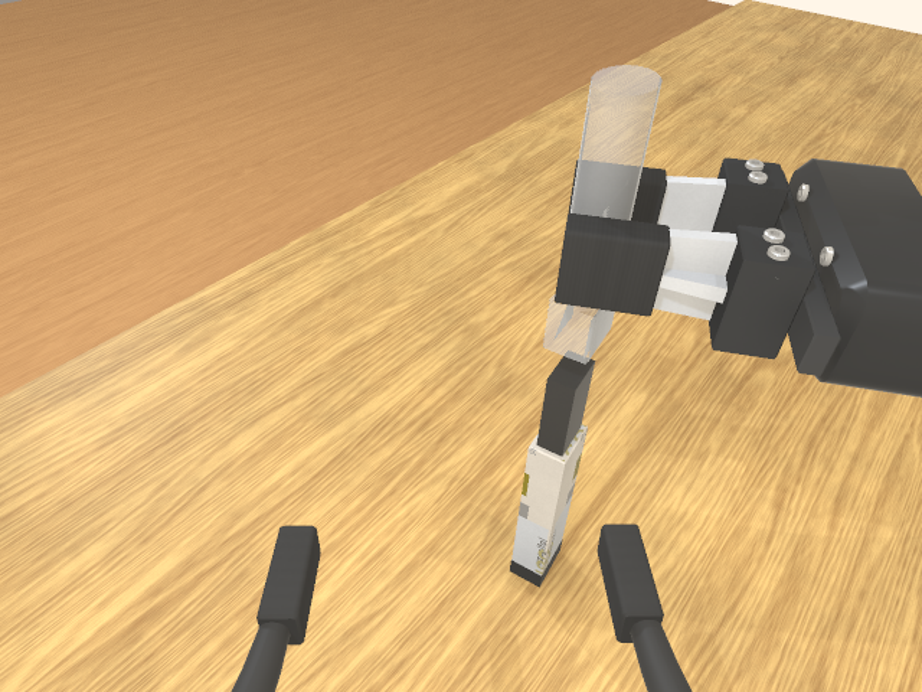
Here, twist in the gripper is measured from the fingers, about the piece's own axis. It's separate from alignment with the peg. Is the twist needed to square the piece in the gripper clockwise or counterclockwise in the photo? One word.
counterclockwise
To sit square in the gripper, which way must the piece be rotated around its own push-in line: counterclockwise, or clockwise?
It must be rotated counterclockwise, by 19 degrees.
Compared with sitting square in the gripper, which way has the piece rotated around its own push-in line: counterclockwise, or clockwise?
It has rotated clockwise, by 19 degrees.
